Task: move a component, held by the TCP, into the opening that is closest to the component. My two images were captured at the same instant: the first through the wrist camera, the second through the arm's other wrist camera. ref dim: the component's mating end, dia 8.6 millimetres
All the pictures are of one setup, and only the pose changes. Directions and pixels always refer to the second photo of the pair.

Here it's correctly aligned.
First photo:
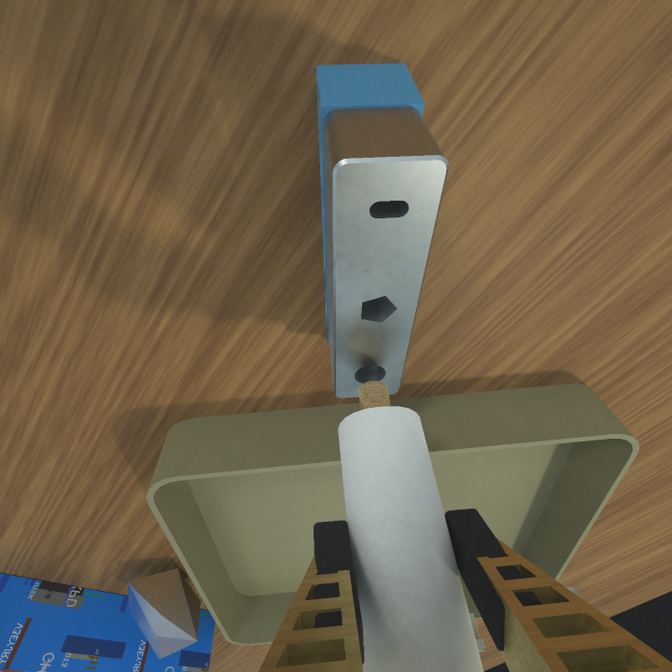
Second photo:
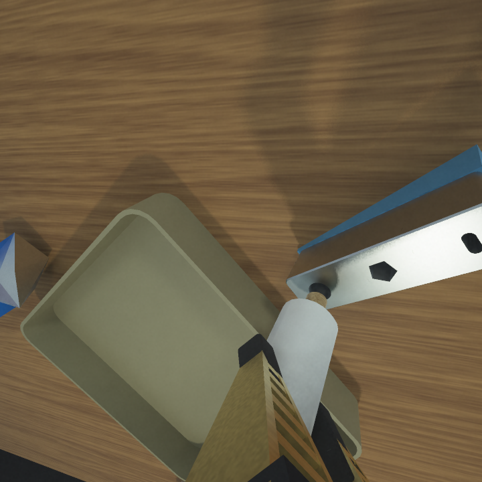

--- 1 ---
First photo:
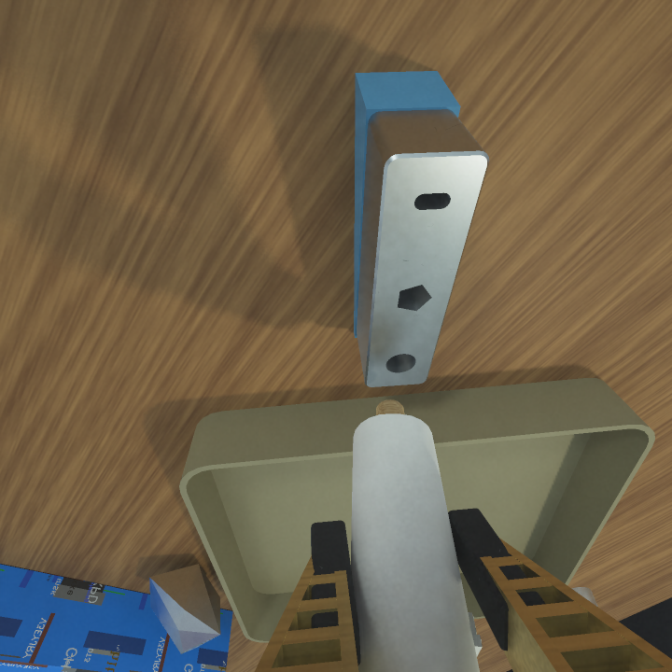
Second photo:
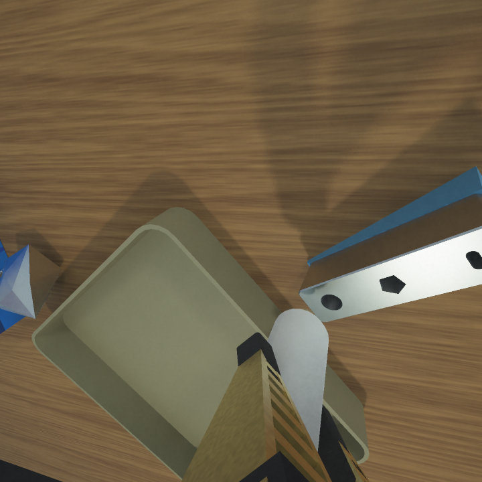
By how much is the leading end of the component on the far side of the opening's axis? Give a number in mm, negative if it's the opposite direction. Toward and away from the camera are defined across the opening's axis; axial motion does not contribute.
+2.5

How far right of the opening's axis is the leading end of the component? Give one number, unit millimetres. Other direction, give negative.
-8.9

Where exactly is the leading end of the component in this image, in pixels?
(304, 316)

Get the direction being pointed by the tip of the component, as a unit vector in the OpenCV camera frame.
[0.34, -0.30, 0.89]

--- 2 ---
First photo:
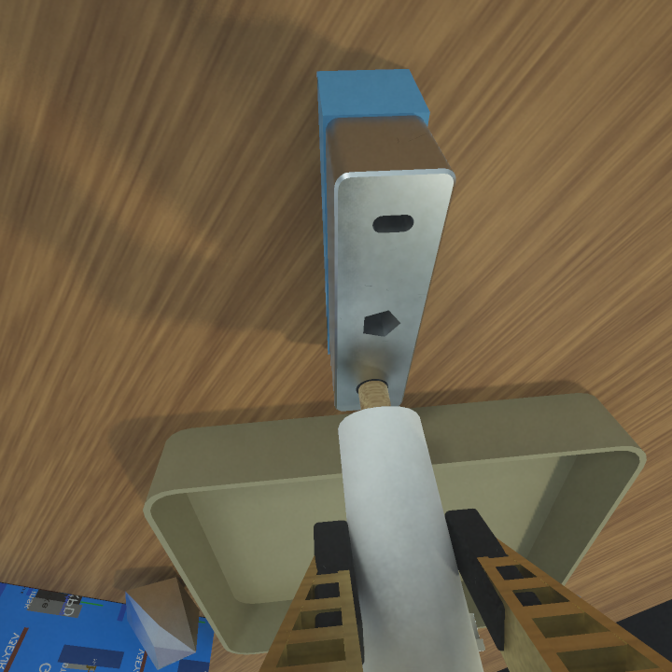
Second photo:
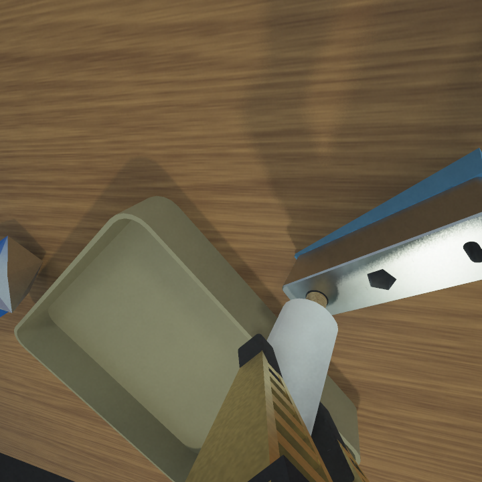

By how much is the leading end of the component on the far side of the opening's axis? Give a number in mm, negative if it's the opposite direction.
0.0

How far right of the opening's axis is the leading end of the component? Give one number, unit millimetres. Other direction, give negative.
+0.1

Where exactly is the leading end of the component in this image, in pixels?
(316, 299)

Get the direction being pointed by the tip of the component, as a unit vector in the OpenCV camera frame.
[0.44, -0.53, 0.72]

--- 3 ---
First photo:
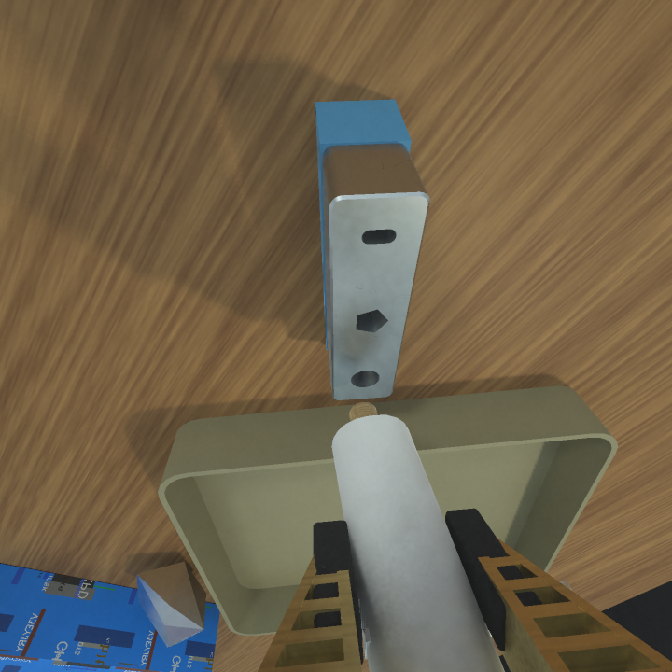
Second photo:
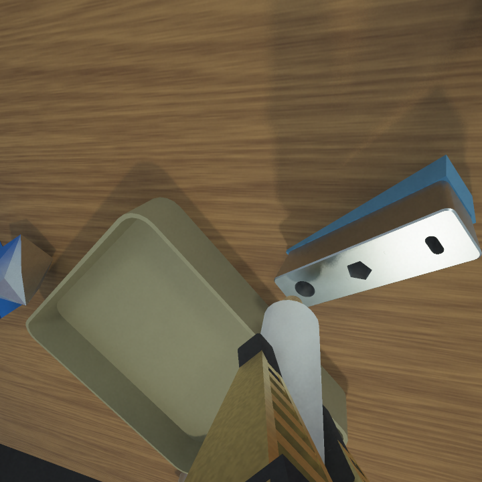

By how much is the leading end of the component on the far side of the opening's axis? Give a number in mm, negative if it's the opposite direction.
-0.7

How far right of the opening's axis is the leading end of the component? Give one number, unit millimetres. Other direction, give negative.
-2.4

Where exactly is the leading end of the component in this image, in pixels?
(292, 303)

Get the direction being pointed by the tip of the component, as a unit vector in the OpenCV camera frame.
[0.21, -0.44, 0.87]

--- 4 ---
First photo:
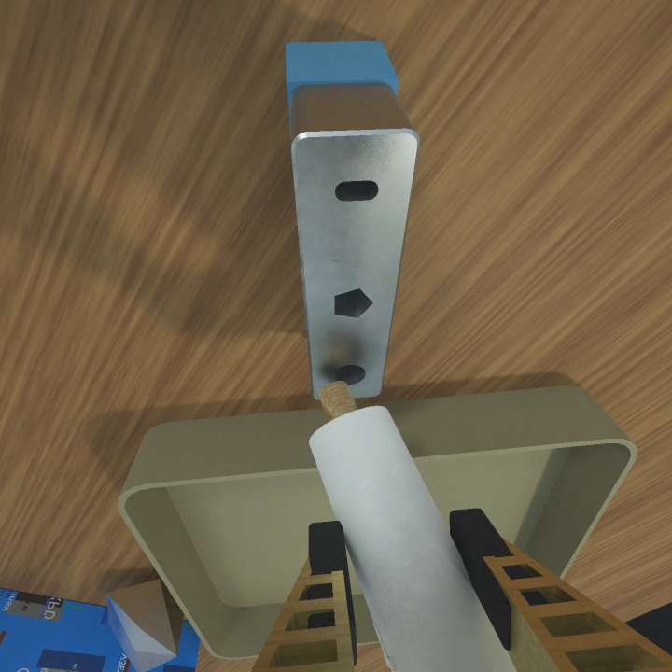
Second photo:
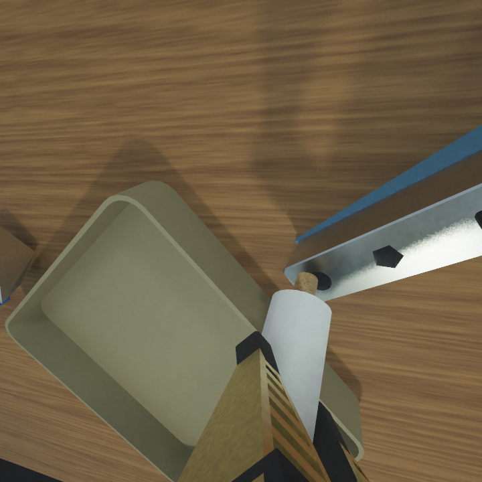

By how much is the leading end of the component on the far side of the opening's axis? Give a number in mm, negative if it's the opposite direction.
-2.0

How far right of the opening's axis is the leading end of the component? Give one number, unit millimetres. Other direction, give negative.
-4.9

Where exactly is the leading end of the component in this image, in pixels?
(307, 278)

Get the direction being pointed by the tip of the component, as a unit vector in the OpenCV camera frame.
[0.31, -0.76, 0.56]
